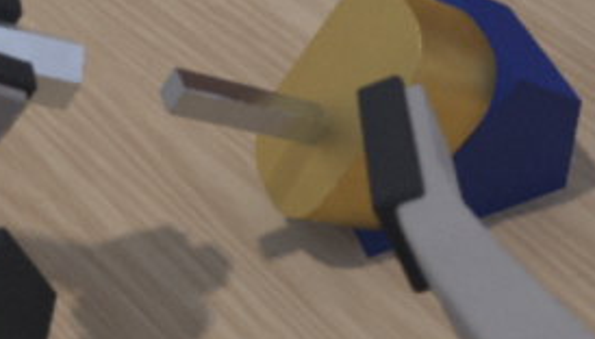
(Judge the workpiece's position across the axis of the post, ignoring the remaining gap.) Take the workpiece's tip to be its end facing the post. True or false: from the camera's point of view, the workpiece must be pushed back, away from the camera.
False

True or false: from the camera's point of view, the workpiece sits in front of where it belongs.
False

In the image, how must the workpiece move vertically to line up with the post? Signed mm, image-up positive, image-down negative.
+1.1 mm

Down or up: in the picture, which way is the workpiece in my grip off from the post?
down
